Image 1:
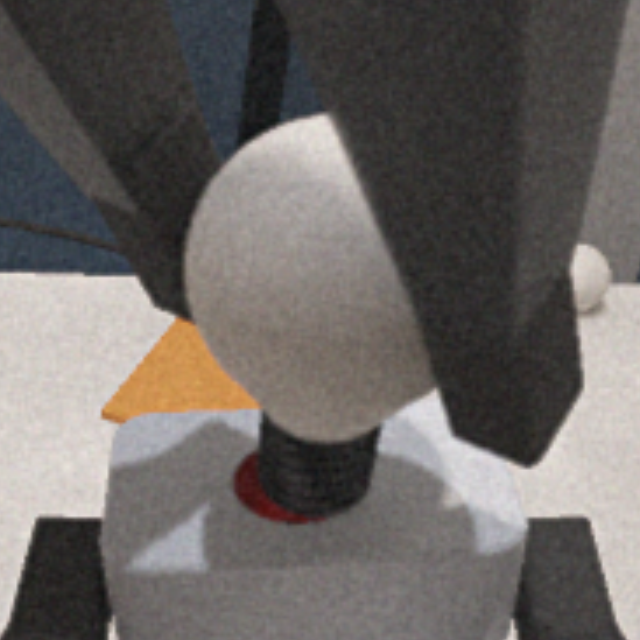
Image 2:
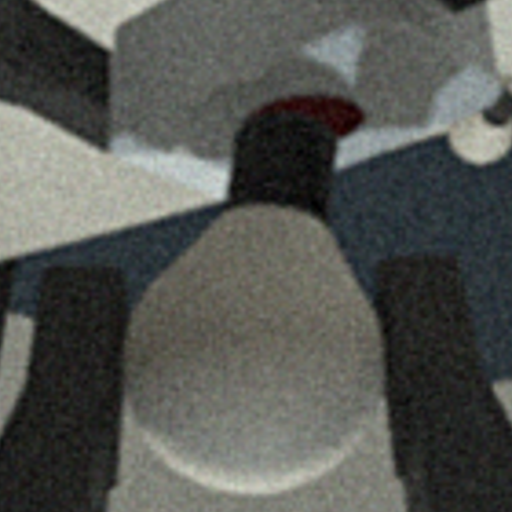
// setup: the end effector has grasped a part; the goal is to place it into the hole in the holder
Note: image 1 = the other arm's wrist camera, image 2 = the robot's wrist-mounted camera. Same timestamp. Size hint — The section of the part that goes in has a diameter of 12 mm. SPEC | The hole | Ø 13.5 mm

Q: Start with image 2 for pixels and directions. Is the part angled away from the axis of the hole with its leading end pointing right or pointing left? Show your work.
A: Leading end at (287, 137)
30 mm back along its center line: (249, 390)
If it were straight, that would be at (299, 399)
The difference has a component of 48.7 px left
At about 10.07 px/mm, that's 48.7 / 10.07 = 4.8 mm
Its rear end leans asin(4.8 / 30) = 9° that way, so its leading end points right
Final answer: right
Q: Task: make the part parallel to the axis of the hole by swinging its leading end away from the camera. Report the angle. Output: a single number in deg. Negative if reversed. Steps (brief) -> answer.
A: If it were straight, the part would be seen about 64° from end-on
It's seen about 59° from end-on
Its rear end leans 64 - 59 = 5° closer to the camera, so its leading end points farther from the camera
Final answer: -5
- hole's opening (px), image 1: (297, 480)
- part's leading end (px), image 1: (314, 475)
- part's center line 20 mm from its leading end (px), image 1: (331, 331)
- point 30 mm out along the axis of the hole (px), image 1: (293, 223)
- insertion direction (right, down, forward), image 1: [0.00, 0.91, 0.41]
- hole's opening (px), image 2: (306, 121)
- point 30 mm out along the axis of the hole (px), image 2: (321, 380)
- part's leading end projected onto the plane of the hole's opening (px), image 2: (286, 122)
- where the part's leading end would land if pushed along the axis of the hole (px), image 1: (314, 489)
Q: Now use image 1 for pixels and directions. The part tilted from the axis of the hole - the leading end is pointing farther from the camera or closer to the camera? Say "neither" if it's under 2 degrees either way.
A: farther
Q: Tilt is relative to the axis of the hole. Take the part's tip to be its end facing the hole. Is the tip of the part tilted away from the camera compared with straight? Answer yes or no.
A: yes
